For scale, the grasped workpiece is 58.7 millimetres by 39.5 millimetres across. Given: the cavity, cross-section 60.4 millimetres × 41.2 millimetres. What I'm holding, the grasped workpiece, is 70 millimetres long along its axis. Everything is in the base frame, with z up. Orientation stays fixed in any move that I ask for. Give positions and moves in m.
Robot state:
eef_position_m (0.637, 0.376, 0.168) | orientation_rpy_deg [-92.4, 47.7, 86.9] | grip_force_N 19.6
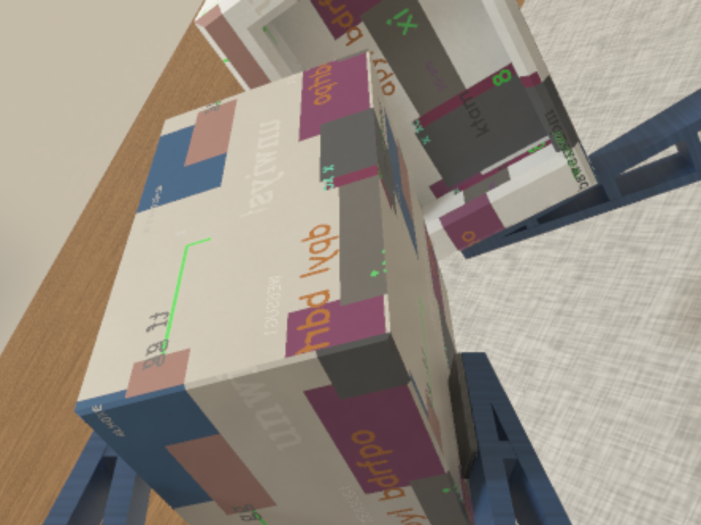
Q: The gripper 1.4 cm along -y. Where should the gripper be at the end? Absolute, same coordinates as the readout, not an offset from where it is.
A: (0.637, 0.362, 0.168)
